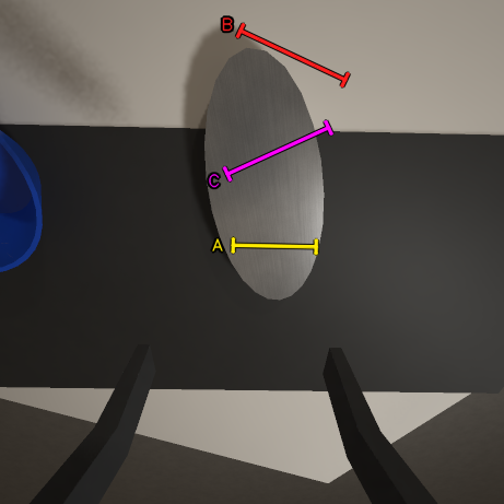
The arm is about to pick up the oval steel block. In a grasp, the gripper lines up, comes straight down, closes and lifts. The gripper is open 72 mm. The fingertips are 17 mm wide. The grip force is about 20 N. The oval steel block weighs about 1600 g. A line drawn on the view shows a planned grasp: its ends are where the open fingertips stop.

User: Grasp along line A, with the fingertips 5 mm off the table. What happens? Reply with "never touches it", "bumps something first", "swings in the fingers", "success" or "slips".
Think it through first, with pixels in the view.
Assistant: Open fingertips: (233, 245) and (316, 246)
Way in: a finger hits the oval steel block at (232, 242).
Answer: bumps something first
